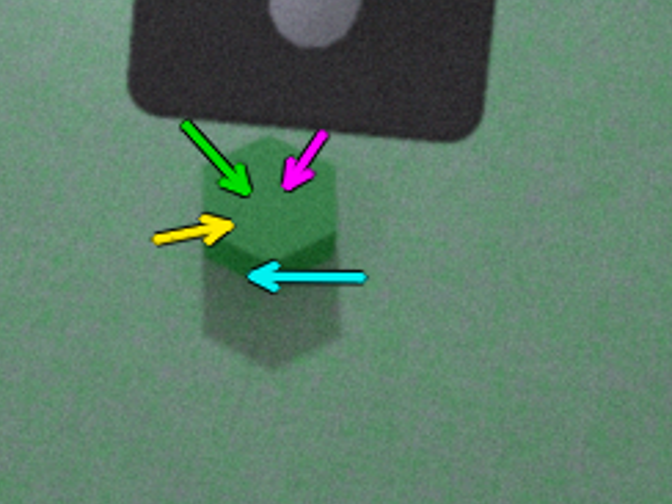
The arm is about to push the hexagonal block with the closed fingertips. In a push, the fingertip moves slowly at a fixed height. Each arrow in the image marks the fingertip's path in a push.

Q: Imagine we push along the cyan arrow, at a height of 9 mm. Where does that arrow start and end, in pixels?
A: From (361, 277) to (253, 276)

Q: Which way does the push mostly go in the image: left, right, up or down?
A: left

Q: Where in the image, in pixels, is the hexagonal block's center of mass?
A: (268, 211)

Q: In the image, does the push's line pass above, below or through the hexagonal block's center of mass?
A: Below it

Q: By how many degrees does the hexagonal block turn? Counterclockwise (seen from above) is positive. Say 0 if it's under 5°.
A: -23
